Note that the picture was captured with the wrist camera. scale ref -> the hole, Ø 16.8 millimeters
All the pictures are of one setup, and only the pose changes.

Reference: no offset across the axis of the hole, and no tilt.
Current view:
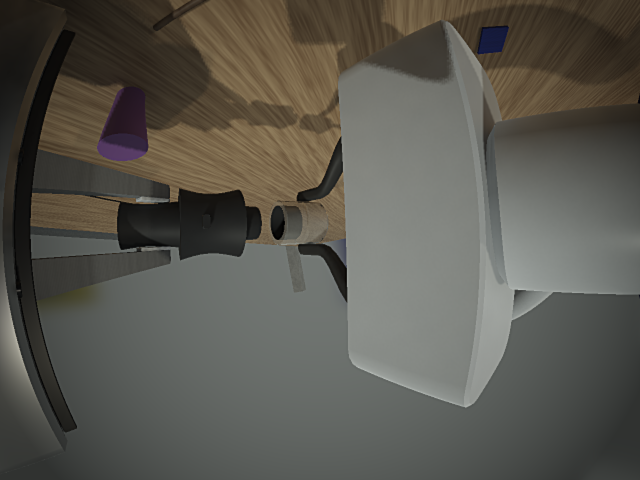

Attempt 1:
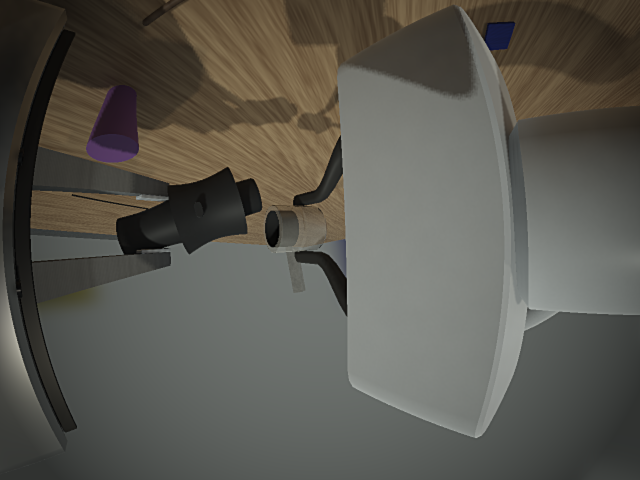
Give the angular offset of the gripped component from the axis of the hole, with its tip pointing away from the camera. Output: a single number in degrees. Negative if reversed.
-9
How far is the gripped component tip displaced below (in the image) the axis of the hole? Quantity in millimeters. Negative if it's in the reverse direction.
-15
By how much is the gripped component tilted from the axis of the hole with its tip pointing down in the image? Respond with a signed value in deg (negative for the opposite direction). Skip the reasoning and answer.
-18
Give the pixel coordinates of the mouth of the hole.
(271, 228)

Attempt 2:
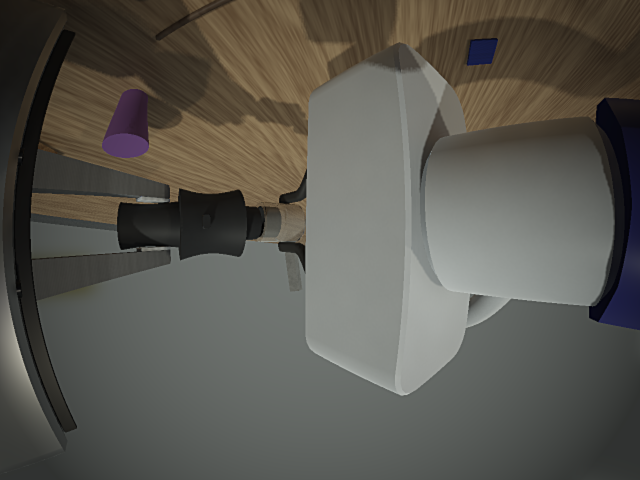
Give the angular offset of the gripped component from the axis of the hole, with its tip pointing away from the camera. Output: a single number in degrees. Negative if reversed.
0
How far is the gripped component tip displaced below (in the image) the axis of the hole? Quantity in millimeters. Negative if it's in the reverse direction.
1
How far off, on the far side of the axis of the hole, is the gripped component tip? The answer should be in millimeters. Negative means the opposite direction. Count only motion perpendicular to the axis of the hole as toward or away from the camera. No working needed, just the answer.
-17
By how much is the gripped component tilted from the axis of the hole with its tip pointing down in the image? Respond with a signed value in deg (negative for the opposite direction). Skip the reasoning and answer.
-2
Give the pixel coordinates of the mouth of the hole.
(259, 221)

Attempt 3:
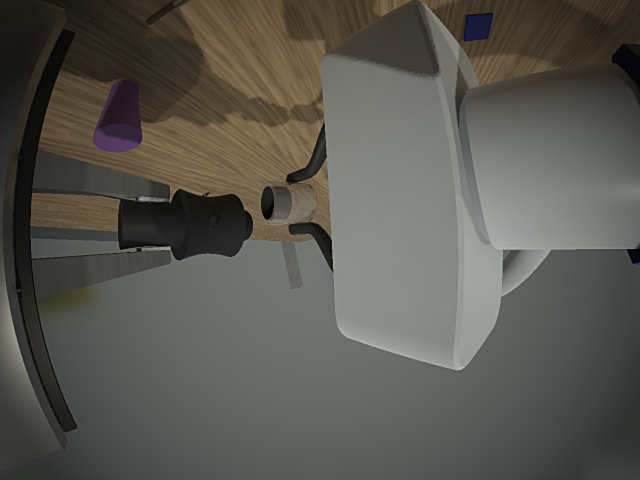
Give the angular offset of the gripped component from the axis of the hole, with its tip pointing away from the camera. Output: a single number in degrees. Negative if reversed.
16
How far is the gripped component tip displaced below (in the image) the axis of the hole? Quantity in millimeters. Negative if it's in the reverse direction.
11
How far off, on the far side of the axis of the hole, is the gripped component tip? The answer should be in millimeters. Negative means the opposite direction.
7
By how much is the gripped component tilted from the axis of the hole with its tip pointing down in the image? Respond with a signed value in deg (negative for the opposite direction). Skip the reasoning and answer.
3
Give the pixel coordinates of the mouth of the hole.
(267, 203)

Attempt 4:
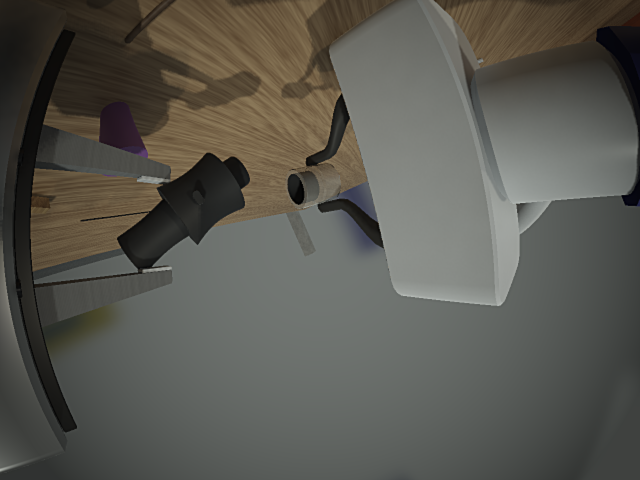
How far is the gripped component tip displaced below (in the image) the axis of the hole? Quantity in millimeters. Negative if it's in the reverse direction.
-16
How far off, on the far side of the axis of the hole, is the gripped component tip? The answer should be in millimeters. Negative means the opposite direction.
-3
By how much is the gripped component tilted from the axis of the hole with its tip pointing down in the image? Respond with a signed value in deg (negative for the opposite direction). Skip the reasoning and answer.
-20
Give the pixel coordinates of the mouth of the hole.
(295, 189)

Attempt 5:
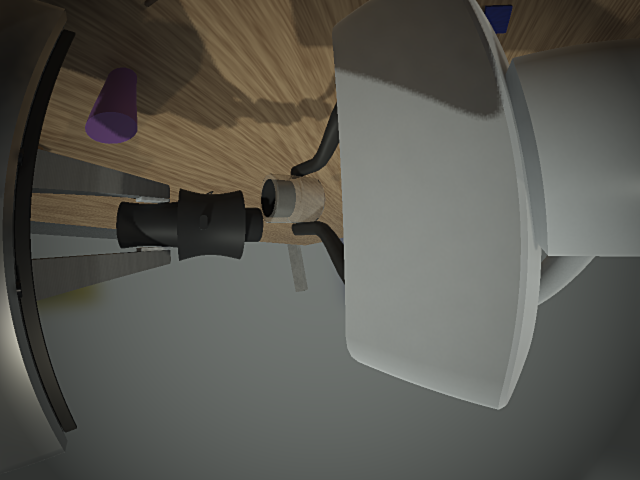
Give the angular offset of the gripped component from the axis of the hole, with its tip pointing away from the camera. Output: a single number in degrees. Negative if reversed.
-5
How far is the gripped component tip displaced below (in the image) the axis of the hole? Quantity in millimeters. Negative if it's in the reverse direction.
12
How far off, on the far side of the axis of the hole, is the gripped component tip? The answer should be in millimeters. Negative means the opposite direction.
6
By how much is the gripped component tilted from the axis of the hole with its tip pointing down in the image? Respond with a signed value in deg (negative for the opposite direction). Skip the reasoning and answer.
1
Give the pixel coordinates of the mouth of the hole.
(267, 198)

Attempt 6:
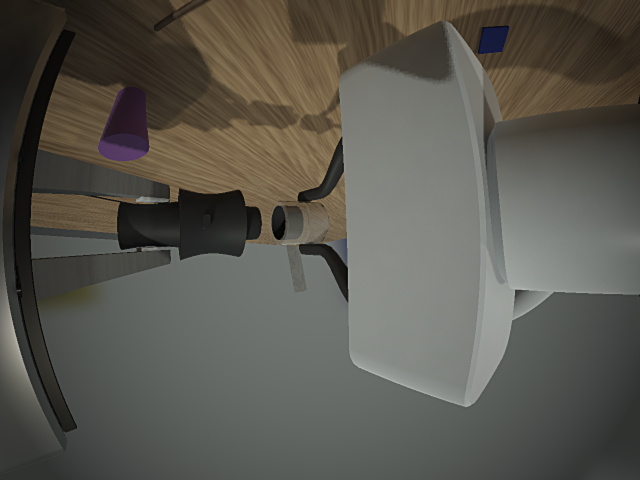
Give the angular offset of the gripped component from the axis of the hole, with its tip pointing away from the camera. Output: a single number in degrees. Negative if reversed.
0
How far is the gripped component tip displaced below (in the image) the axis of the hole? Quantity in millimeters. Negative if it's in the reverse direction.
0
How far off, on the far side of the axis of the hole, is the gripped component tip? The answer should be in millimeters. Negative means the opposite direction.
0
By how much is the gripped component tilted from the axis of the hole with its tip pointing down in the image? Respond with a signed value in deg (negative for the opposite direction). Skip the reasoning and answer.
0
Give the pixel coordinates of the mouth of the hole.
(278, 222)

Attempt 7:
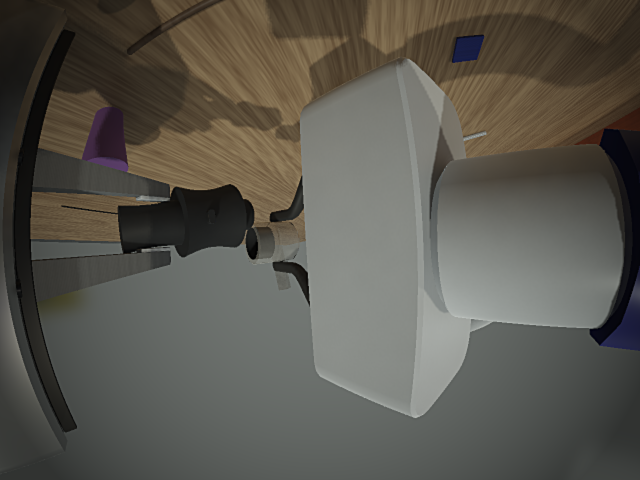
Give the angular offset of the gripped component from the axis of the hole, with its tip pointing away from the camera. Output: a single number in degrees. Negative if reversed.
10
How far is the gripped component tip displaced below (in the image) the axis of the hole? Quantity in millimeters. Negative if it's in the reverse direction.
-15
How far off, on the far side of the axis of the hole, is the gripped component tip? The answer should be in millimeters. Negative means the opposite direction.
-4
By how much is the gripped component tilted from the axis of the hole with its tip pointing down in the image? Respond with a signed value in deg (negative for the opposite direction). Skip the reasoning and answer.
-4
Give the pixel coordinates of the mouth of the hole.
(251, 243)
